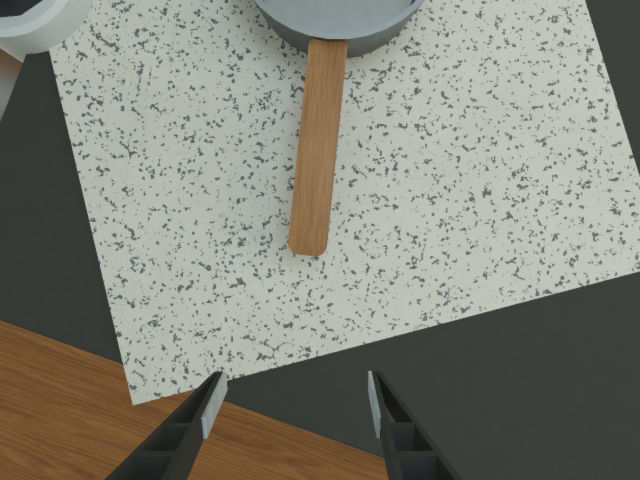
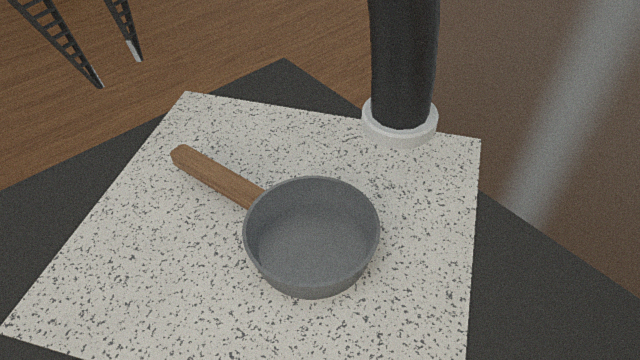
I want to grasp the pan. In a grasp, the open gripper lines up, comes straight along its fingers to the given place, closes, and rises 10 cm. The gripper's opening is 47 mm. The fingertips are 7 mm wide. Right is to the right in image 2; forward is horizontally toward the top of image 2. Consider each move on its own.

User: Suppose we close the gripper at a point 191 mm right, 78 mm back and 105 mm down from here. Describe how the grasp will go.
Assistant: It swings in the fingers, since they grip too far from its center of mass.

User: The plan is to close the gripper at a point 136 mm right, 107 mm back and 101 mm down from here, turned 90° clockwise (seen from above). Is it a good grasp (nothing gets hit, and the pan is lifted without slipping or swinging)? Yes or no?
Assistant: No

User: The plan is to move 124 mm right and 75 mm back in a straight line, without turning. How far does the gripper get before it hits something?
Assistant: All the way

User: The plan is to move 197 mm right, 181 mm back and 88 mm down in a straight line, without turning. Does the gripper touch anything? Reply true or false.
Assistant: true
